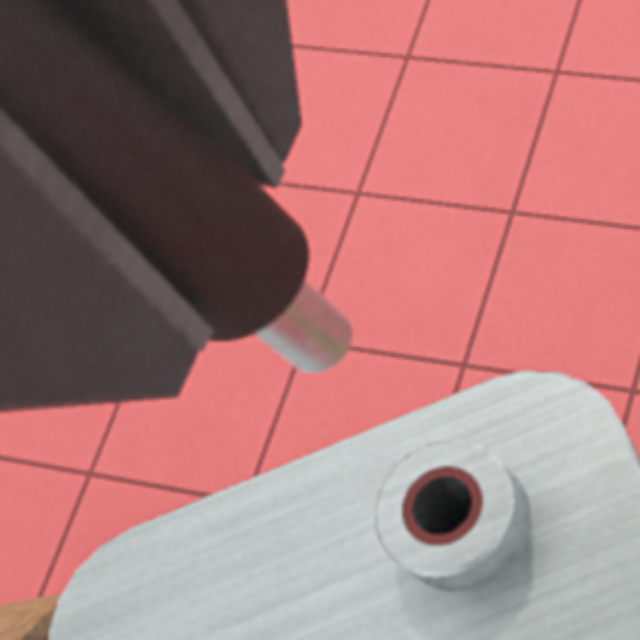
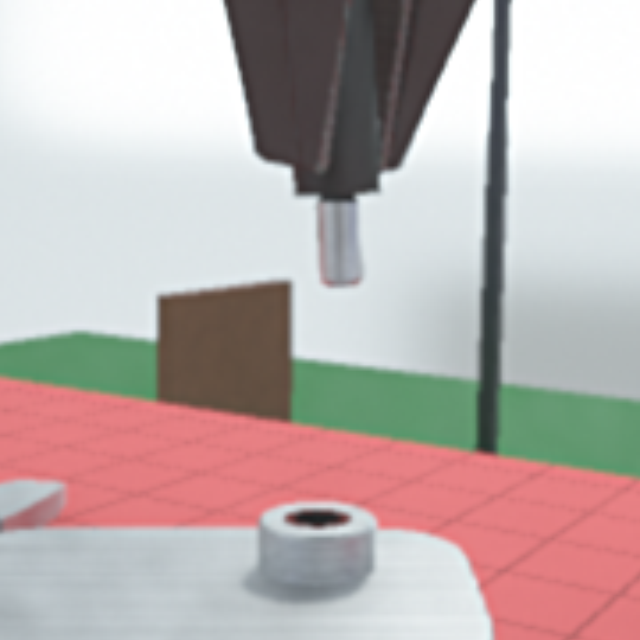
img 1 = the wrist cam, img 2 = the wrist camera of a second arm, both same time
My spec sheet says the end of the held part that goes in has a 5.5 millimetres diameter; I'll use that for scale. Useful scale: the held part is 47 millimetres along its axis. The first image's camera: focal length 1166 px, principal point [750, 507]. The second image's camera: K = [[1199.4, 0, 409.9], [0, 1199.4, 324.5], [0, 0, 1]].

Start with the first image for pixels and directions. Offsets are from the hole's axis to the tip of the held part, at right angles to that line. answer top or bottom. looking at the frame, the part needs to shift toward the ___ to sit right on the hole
bottom
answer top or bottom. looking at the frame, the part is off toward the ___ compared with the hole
top
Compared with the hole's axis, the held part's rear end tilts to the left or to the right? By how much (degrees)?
left, 5°
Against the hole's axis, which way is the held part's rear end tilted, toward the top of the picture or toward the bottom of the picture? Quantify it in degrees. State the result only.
up, 1°
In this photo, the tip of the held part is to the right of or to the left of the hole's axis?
right
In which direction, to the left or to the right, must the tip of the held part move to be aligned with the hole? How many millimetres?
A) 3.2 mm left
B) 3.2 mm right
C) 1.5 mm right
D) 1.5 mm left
D
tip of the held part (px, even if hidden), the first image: [326, 345]
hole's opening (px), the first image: [442, 505]
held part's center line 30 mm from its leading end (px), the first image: [25, 92]
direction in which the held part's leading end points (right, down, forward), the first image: [0.21, 0.33, 0.92]
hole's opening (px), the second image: [317, 518]
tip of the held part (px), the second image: [342, 286]
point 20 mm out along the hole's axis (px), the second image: [320, 358]
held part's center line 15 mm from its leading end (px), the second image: [335, 162]
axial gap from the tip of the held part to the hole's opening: 28.5 mm
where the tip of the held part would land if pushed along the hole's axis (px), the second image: [338, 512]
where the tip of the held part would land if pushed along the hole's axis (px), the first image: [459, 473]
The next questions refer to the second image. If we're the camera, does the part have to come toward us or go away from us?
toward us
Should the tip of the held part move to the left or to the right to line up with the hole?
left
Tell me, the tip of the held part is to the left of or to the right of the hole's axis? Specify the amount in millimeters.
right, 2.5 mm
